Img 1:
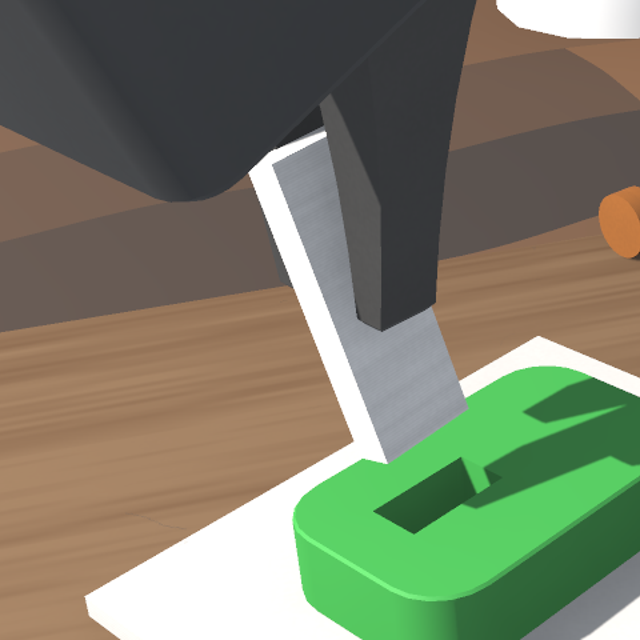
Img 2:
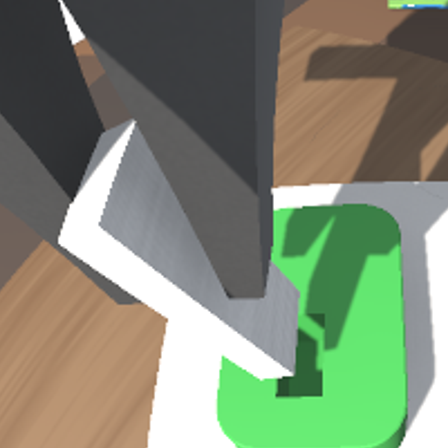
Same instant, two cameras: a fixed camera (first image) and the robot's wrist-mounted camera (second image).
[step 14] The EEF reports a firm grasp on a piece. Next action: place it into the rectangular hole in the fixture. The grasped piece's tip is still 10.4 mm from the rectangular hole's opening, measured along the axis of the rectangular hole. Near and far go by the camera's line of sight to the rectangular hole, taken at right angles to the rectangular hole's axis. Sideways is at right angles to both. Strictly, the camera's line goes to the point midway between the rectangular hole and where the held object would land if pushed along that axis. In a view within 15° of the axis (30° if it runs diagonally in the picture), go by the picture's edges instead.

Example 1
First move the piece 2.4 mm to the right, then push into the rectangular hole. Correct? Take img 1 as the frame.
Not yet. Tilt the piece's top 14 degrees to the right and 9 degrees nearer to the camera, pivoting on its tip. Then make that move, and slide it straight in.
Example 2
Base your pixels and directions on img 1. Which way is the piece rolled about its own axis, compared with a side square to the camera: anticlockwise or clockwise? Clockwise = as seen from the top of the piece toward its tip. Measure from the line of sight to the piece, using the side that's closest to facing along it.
anticlockwise
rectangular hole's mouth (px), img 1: [438, 494]
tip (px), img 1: [415, 433]
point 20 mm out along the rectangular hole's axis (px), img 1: [426, 372]
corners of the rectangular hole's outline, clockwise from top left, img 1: [372, 511], [461, 456], [502, 477], [413, 534]
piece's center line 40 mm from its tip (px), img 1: [314, 168]
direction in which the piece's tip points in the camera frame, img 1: [0.31, 0.90, 0.31]
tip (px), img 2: [280, 334]
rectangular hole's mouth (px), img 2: [300, 353]
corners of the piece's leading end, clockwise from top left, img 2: [267, 297], [300, 291], [294, 375], [260, 379]
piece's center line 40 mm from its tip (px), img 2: [119, 195]
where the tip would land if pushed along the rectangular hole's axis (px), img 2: [291, 362]
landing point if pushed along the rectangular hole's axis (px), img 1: [421, 494]
